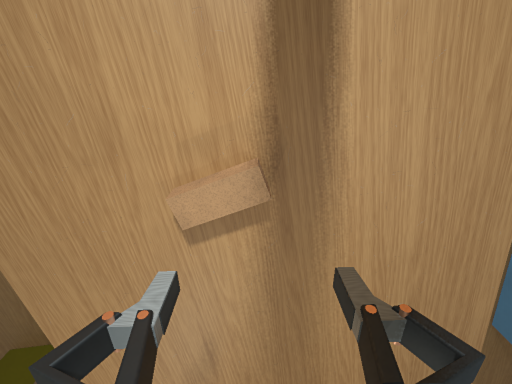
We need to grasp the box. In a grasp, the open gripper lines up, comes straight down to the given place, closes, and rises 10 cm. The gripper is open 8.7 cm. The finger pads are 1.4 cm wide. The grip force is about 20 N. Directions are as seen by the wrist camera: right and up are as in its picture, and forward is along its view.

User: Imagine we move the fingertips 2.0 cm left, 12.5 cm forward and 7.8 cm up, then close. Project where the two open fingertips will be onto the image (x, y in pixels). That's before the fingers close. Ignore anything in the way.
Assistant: [195, 165] and [278, 163]

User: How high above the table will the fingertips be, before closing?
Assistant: 0.7 cm

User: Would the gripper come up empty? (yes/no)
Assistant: yes
